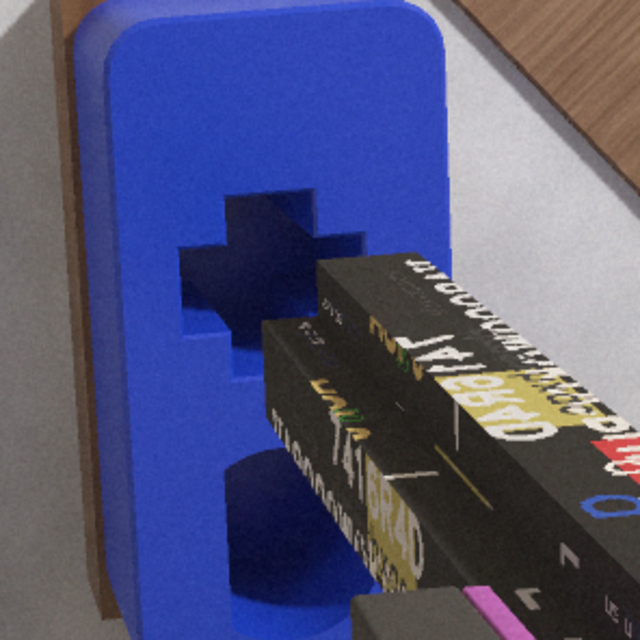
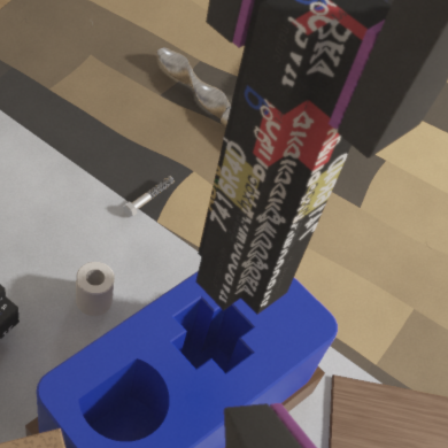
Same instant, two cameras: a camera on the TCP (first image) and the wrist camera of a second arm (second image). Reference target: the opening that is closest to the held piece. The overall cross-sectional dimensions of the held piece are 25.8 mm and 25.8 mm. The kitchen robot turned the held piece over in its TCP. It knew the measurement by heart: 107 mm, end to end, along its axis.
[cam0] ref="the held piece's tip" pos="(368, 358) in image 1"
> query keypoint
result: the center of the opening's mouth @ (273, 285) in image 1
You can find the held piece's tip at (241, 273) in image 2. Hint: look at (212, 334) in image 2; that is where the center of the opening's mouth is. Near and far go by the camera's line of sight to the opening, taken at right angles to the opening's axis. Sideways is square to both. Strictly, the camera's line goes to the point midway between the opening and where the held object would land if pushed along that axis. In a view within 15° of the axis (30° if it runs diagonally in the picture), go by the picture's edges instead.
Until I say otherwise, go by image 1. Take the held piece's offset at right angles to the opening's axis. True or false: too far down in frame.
False
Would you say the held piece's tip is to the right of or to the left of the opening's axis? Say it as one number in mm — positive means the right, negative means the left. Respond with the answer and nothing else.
2.5
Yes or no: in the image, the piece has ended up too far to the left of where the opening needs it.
No
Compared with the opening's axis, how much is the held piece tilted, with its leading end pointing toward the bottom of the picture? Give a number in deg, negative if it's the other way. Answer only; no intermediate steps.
-2
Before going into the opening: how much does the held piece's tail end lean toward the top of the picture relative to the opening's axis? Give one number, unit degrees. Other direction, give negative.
-2
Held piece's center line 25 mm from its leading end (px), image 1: (428, 423)
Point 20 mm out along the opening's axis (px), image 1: (305, 319)
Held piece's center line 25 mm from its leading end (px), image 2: (256, 228)
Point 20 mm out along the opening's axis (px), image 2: (222, 305)
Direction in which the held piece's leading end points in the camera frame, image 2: [0.00, 0.53, 0.85]
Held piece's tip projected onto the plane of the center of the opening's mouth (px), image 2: (218, 338)
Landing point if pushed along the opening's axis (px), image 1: (290, 281)
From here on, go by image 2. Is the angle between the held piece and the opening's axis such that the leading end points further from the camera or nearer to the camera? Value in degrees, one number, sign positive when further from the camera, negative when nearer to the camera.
1
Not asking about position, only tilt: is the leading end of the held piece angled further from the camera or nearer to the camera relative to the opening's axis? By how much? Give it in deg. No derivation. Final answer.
Further, 1°
